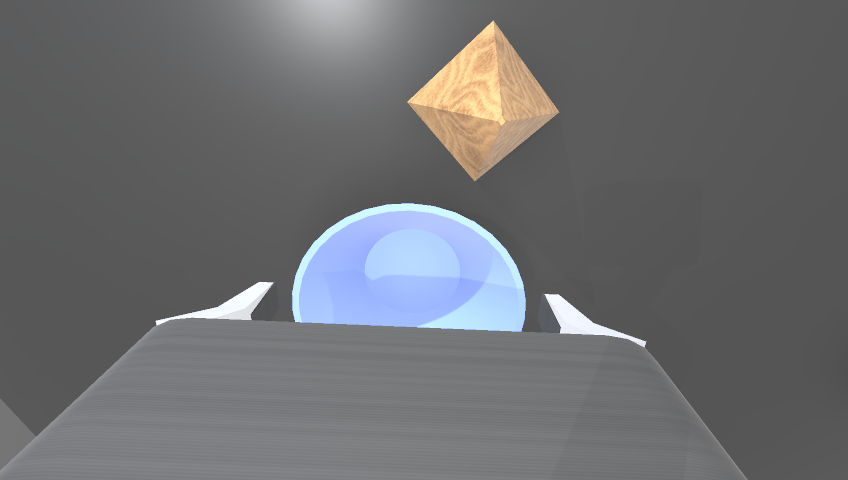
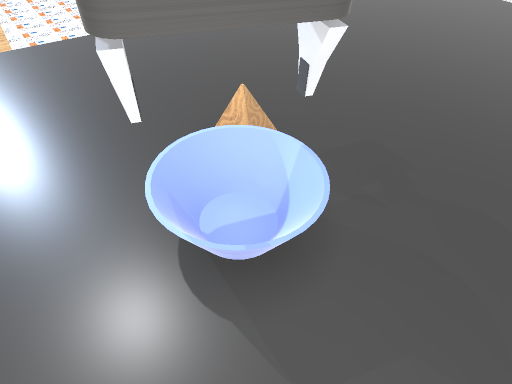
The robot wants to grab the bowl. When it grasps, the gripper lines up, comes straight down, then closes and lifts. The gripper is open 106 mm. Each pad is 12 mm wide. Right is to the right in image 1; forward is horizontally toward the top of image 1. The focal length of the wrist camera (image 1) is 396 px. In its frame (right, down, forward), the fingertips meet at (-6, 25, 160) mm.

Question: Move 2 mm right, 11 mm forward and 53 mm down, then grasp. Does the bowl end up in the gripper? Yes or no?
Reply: No

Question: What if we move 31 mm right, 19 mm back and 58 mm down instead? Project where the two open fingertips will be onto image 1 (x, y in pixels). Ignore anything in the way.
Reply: (375, 270) and (565, 278)

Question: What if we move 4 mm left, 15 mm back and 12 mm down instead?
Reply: (282, 310) and (519, 320)

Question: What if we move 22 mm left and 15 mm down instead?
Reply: (239, 276) and (479, 286)

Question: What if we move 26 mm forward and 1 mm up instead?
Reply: (266, 236) and (548, 248)
